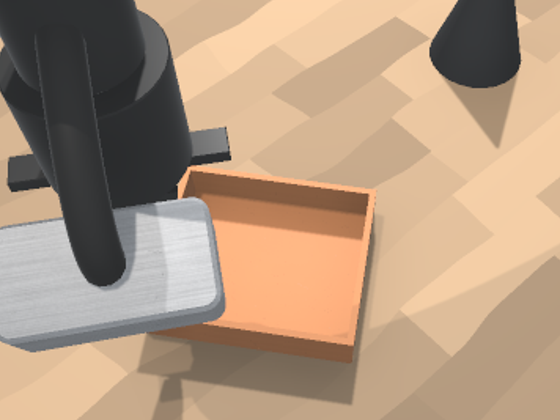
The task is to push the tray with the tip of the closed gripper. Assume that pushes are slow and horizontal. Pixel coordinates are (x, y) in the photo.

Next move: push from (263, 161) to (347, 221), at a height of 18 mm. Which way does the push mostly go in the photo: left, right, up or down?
right

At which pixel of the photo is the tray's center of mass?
(265, 263)

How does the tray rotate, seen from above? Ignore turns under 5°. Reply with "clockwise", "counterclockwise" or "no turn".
clockwise
